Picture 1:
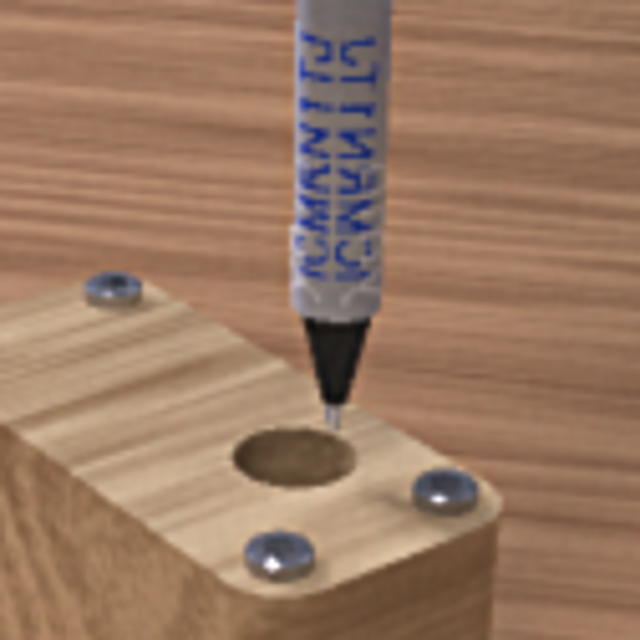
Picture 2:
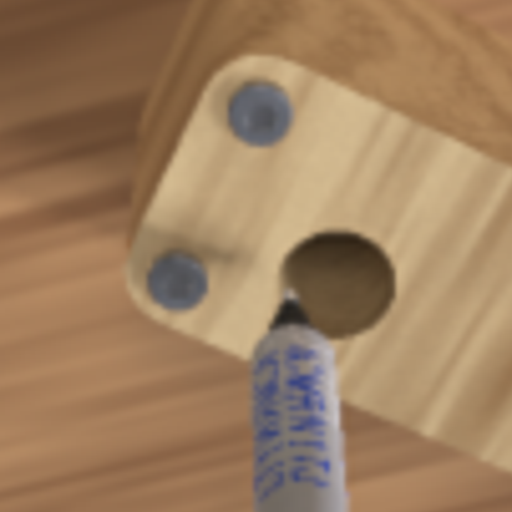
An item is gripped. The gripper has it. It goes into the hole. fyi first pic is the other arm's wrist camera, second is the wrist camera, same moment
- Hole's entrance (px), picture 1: (295, 457)
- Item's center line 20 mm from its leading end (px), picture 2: (295, 409)
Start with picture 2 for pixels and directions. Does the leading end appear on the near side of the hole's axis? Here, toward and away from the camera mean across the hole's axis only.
Yes
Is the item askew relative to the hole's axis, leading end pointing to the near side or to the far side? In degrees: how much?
Near side, 3°
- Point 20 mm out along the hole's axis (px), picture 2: (340, 391)
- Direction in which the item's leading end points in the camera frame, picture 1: [-0.03, 0.83, 0.55]
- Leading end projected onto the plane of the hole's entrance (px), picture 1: (332, 477)
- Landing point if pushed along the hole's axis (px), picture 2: (288, 269)
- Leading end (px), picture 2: (288, 292)
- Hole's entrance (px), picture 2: (336, 285)
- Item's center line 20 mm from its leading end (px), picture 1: (339, 220)
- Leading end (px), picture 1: (334, 431)
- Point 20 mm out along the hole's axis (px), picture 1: (298, 257)
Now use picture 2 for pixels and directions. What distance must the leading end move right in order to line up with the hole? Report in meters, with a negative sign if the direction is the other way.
0.0048
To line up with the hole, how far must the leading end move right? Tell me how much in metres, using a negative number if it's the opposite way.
0.0048
